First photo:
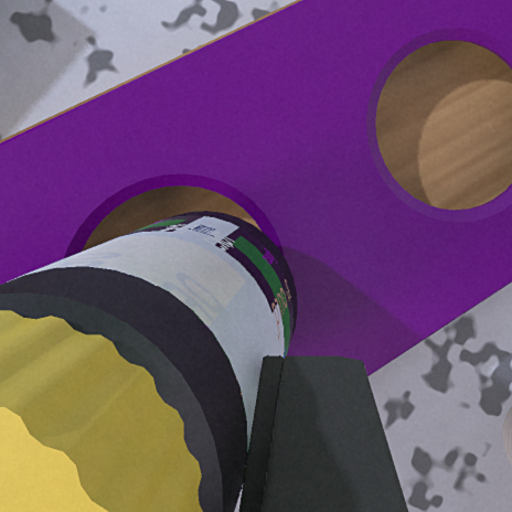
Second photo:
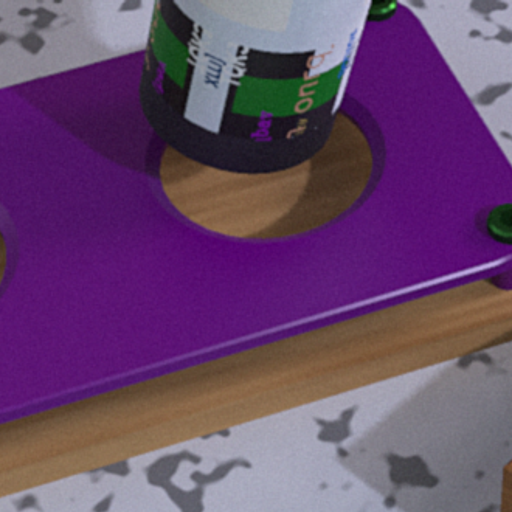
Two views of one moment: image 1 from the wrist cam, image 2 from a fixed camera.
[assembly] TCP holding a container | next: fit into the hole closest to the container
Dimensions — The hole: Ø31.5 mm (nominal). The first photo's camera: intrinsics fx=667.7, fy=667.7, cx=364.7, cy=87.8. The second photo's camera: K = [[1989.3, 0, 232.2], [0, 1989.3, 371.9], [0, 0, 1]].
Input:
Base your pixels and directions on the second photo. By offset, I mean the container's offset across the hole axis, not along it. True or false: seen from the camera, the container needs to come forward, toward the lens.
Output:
True

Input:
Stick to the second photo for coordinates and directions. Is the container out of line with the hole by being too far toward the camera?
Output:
No

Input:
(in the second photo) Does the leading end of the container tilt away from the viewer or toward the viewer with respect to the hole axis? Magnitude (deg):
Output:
2.7° away

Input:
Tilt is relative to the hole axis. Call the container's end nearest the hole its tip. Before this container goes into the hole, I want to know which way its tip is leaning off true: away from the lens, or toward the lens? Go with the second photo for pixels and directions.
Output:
Away from the lens

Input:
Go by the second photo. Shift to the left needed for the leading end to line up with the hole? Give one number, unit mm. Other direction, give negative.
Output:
-3.9

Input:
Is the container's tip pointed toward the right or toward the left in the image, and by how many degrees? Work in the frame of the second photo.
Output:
Toward the left, 13.4°

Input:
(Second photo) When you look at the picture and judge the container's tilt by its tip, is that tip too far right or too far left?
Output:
The tip is too far left.

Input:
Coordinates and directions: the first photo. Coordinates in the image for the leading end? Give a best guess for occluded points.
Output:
(205, 304)

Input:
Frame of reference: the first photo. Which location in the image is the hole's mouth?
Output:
(176, 284)

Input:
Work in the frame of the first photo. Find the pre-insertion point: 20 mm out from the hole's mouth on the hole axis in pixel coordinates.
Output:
(172, 315)

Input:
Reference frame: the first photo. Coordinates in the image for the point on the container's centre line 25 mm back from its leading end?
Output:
(155, 356)

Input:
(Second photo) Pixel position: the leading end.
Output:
(234, 111)

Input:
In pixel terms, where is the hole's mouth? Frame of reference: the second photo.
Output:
(265, 155)

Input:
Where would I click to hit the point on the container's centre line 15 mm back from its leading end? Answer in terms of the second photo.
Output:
(253, 34)

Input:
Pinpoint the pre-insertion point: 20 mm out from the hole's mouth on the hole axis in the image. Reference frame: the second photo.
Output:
(257, 50)

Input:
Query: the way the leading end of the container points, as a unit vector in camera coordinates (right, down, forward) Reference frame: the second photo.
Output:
[-0.17, 0.61, 0.78]

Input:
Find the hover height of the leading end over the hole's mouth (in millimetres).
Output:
6.6

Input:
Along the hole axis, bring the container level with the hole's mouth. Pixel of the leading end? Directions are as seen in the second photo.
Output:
(237, 144)

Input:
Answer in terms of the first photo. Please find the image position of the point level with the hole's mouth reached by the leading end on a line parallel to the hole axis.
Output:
(204, 294)
